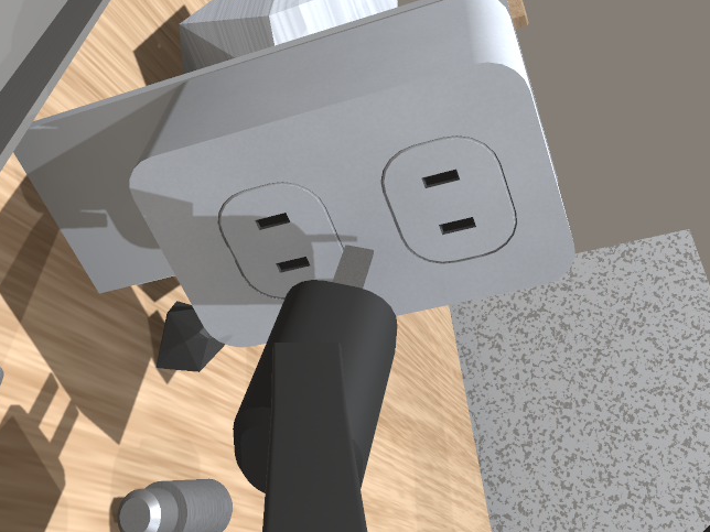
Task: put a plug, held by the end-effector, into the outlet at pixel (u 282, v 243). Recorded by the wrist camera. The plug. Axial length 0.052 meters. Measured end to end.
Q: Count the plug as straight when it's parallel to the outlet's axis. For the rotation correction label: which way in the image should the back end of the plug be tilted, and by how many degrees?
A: Right, 9°
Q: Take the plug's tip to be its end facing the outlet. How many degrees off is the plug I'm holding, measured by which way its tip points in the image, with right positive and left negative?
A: 9°
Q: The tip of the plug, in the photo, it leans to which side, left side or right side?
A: right
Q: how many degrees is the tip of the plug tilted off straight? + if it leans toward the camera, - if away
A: +5°
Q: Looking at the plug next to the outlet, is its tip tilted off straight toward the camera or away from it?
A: Its tip is tilted off toward the camera.
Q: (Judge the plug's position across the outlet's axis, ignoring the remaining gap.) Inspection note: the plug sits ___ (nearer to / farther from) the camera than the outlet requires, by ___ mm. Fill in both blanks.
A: Farther from, 1.7 mm
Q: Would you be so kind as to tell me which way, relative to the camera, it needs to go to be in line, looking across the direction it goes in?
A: Toward the camera
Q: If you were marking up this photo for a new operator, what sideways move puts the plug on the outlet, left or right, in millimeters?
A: Left, 17.8 mm
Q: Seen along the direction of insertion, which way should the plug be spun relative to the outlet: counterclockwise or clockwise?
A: It should be spun counterclockwise.
